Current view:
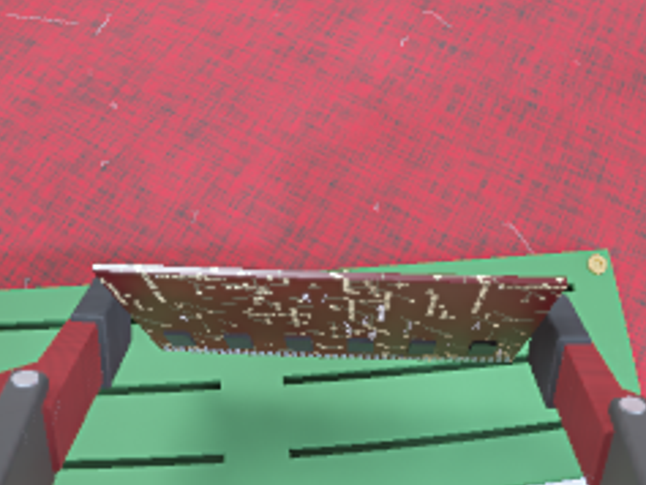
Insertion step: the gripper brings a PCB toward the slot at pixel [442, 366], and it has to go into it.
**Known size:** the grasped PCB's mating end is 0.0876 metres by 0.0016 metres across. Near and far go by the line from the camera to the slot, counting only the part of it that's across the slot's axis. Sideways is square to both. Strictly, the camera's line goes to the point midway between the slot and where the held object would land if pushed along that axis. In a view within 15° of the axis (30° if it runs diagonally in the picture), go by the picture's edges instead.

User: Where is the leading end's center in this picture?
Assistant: (335,355)

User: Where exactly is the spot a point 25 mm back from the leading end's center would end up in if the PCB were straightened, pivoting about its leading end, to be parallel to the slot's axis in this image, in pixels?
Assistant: (341,321)

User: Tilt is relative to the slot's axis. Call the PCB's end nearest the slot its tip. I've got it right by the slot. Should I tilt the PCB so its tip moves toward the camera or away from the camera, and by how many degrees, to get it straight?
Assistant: Tip toward the camera, 5°

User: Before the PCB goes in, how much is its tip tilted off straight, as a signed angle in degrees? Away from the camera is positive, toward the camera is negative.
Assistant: +5°

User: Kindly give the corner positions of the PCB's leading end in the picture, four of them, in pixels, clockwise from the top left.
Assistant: (170,345), (503,355), (503,361), (169,351)

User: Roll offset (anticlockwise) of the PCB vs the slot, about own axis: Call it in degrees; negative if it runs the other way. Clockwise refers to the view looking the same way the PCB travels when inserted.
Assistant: -8

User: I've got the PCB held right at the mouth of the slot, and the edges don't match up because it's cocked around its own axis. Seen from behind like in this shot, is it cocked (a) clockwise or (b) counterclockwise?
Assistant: a

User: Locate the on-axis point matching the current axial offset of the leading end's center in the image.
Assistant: (458,339)

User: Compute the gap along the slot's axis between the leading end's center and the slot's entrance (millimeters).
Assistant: 24.6

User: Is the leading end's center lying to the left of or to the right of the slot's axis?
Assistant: left

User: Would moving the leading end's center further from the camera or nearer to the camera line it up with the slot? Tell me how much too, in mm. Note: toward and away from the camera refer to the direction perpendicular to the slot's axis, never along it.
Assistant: 15.9 mm further

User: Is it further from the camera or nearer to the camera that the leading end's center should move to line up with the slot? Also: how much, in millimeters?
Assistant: 15.9 mm further

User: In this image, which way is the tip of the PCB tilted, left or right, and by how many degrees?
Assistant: Right, 3 degrees

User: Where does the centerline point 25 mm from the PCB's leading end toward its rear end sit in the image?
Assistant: (332,327)

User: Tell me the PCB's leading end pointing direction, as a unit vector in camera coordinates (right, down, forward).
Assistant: [0.00, 0.39, 0.92]
